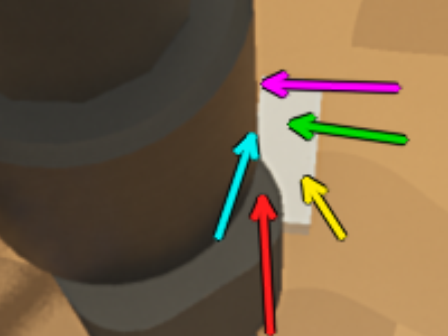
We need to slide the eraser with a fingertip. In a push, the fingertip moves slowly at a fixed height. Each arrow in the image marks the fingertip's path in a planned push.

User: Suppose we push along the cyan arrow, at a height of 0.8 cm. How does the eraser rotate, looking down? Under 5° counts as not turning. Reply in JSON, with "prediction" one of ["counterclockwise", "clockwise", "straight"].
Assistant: {"prediction": "straight"}
